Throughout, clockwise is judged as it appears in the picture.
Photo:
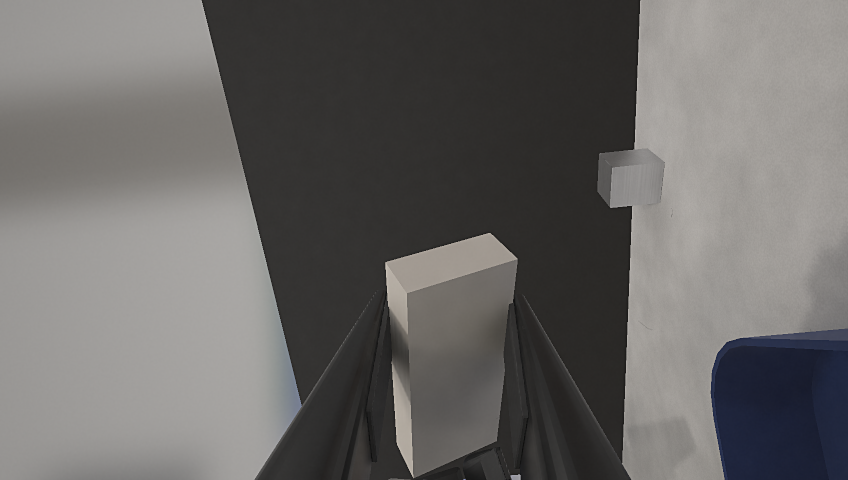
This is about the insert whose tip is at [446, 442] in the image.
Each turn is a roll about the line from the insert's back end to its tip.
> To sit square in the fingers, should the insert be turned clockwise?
Yes
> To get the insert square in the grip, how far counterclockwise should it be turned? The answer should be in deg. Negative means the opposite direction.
-29
